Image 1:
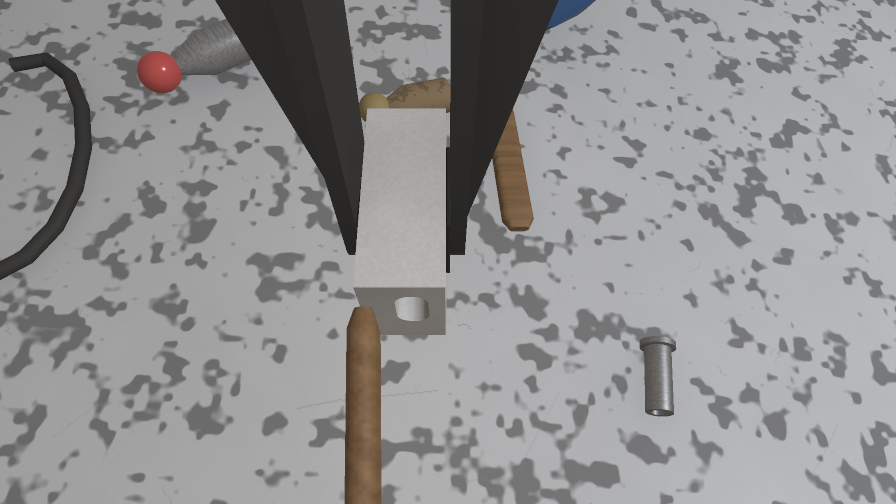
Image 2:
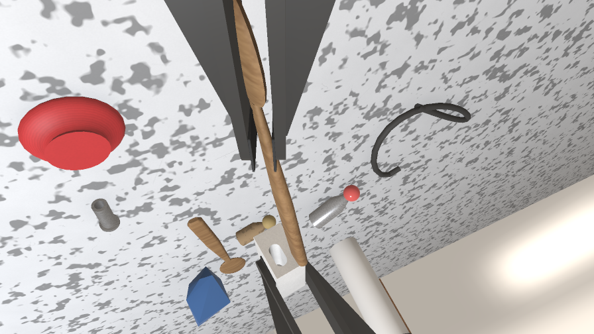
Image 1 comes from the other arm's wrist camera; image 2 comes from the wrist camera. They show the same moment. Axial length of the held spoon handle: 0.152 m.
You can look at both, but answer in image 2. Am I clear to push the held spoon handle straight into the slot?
No. Tilt the held spoon handle's rear end 6 degrees to the right and 9 degrees toward the viewer, pivoting on its leading end. Shift the held spoon handle 11.9 mm to the left and 5.7 mm away from the viewer. Then guide it straight in.
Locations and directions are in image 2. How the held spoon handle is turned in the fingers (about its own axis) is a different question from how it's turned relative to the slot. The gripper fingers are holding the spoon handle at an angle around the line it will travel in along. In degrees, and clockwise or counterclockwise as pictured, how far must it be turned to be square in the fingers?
29 degrees, clockwise
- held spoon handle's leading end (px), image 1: (364, 310)
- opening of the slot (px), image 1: (412, 309)
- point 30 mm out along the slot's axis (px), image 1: (407, 461)
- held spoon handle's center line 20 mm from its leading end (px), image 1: (363, 420)
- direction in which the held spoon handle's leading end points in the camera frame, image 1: [-0.04, -0.96, 0.28]
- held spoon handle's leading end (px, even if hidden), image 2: (300, 260)
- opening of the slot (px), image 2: (277, 255)
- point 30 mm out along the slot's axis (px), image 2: (274, 233)
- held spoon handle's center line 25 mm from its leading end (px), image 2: (293, 236)
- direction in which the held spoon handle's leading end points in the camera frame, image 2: [0.14, 0.64, 0.75]
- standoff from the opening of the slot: 4.1 mm
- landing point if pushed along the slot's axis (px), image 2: (300, 262)
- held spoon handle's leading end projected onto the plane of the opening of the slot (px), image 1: (365, 290)
